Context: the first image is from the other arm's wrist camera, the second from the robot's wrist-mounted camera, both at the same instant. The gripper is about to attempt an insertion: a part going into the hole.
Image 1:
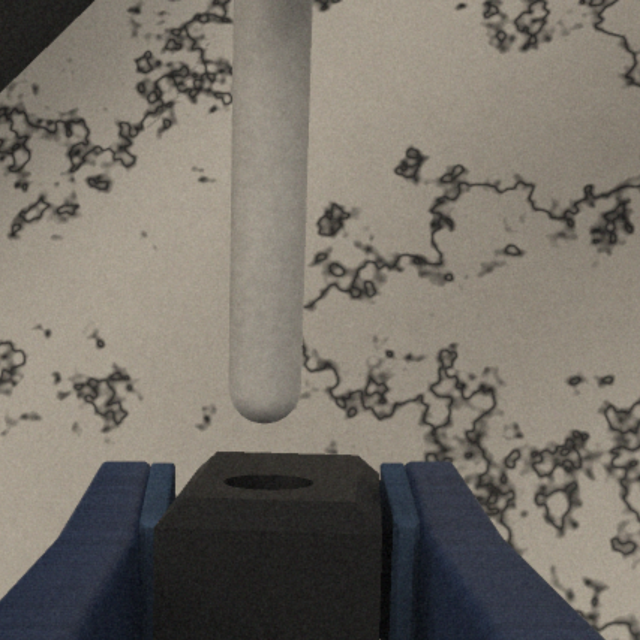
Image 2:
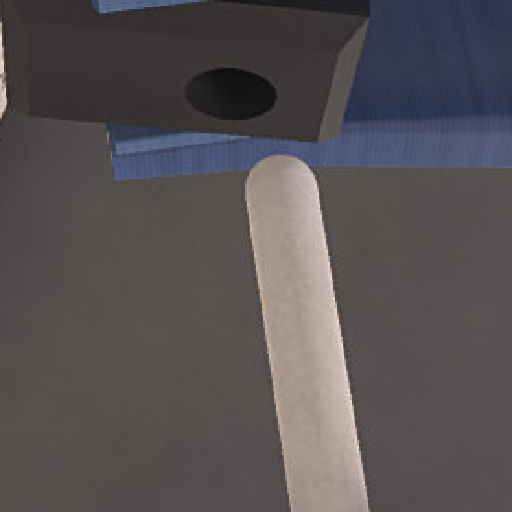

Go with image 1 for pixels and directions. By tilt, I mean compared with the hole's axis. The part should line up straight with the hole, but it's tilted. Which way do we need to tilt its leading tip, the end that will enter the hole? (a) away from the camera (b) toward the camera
b
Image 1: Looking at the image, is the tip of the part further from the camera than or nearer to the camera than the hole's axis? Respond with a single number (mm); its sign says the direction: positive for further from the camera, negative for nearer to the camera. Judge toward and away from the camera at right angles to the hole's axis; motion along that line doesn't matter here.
-4
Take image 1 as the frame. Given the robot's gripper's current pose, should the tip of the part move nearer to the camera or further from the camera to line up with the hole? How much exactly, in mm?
Further, 4 mm
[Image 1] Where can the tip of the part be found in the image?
x=263, y=421
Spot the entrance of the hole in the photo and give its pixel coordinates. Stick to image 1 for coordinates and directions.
x=268, y=482
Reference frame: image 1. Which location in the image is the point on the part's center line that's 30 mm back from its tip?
x=271, y=53
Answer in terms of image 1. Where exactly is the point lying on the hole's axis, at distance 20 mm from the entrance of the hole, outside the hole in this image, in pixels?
x=272, y=253
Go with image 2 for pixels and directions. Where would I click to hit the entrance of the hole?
x=230, y=94
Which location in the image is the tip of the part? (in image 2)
x=276, y=160
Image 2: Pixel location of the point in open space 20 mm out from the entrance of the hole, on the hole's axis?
x=222, y=304
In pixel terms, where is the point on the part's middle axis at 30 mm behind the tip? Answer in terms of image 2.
x=326, y=486
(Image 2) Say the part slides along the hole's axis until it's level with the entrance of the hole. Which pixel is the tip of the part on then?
x=278, y=100
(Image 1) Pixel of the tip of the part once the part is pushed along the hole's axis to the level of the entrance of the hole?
x=262, y=490
